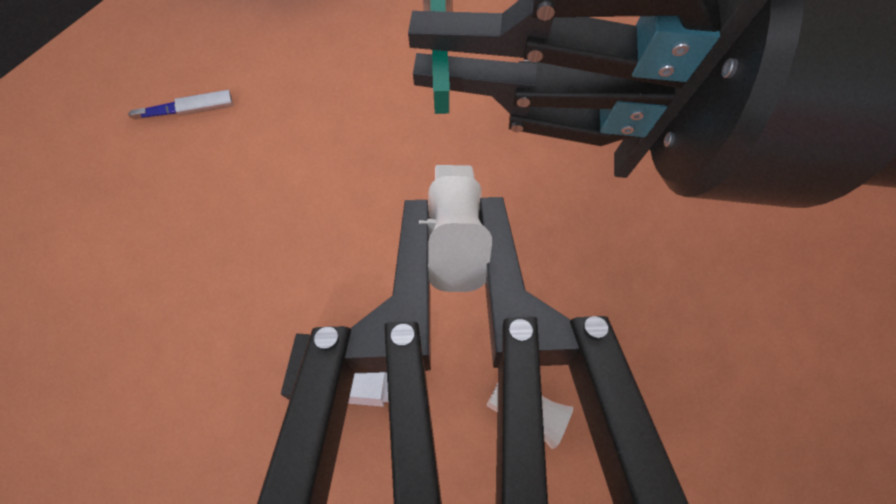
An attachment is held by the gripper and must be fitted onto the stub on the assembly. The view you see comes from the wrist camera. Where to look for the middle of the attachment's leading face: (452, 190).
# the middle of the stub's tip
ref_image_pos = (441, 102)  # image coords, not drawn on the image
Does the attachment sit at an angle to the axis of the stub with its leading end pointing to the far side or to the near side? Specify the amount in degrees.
35 degrees to the far side
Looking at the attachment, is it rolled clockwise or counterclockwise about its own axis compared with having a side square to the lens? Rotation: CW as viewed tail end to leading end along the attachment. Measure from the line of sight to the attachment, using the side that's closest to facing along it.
Clockwise
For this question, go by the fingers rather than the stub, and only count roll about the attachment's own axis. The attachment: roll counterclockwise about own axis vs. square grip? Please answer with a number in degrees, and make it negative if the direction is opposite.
-4
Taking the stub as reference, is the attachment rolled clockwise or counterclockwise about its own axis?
Clockwise
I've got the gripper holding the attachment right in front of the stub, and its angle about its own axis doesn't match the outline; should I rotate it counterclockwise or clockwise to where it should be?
Rotate it 4° counterclockwise.
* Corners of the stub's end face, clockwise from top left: (433, 91), (449, 90), (449, 113), (434, 114)
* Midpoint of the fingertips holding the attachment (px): (454, 210)
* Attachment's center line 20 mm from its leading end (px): (456, 228)
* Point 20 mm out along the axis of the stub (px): (444, 158)
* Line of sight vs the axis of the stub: 52 degrees
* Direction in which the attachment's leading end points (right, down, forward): [-0.05, -0.59, 0.81]
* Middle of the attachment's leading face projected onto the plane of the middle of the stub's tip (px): (448, 102)
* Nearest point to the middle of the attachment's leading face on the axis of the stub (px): (445, 191)
